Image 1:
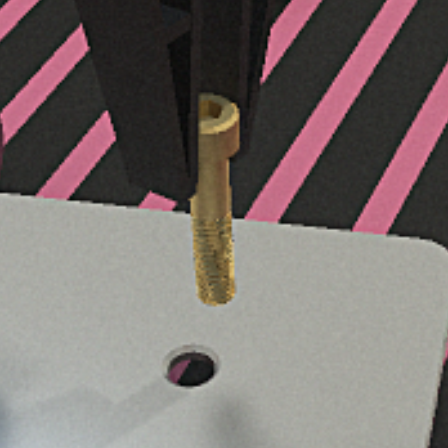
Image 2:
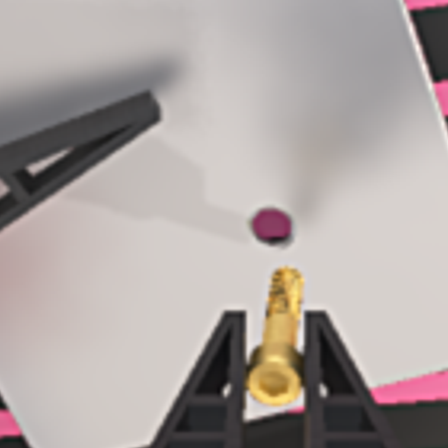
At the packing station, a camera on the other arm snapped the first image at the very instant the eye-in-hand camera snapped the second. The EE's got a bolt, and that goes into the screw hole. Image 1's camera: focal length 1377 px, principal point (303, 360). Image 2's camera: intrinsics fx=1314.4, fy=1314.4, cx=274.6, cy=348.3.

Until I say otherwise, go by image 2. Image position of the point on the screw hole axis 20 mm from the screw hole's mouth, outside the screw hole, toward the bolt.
(254, 293)

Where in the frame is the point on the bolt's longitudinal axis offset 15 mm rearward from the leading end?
(280, 332)

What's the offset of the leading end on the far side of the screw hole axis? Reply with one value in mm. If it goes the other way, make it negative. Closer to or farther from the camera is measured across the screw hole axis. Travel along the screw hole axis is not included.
1.6

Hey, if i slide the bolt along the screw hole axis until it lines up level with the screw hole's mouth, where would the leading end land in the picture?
(295, 245)

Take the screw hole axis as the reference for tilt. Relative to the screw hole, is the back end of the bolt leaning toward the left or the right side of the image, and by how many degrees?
Toward the right side, 2 degrees

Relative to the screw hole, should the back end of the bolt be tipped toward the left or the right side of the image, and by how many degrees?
Toward the left side, 2 degrees

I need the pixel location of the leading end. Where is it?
(287, 280)

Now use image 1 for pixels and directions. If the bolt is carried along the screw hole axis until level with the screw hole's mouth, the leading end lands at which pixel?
(222, 354)

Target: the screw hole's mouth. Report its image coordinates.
(190, 365)

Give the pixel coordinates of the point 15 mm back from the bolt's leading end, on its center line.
(210, 200)

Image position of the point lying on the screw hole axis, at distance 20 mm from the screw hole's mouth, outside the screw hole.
(176, 252)

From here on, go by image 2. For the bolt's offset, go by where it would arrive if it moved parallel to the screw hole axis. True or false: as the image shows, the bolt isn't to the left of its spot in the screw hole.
True

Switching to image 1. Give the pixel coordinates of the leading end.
(216, 293)

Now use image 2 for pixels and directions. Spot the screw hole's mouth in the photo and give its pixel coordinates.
(270, 229)

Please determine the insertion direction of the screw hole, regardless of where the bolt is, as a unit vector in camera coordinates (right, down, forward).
[0.11, -0.53, 0.84]
